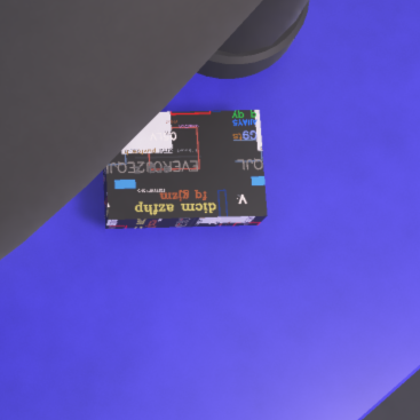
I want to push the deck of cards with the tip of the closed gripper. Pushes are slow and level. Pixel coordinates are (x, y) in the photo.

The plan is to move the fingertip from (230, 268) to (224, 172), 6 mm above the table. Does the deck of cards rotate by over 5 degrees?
Yes
